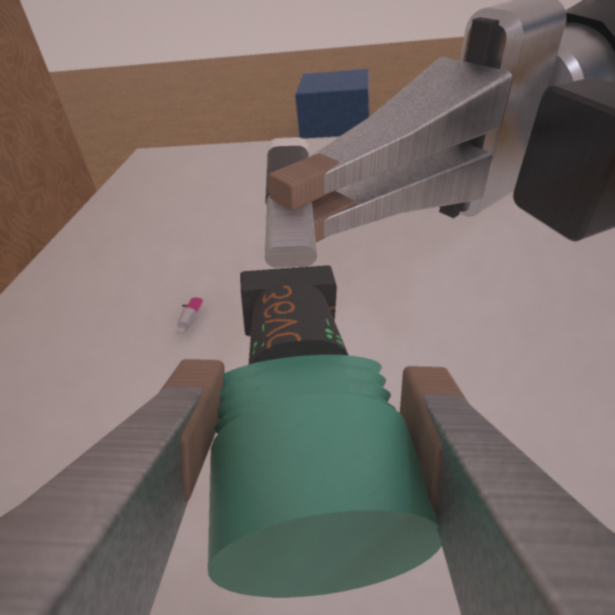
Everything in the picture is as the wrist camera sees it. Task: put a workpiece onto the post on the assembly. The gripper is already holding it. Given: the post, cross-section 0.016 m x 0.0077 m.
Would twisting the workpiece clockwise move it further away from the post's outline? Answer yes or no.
Yes
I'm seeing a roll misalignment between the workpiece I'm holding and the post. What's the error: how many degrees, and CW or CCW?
2° CW
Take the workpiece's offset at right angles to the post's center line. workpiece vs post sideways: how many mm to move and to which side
1.4 mm, right
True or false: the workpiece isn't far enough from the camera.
True
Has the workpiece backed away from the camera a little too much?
No
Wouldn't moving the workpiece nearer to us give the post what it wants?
No
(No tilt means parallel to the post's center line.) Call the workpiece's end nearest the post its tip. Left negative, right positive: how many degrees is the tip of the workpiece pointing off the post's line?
-5°
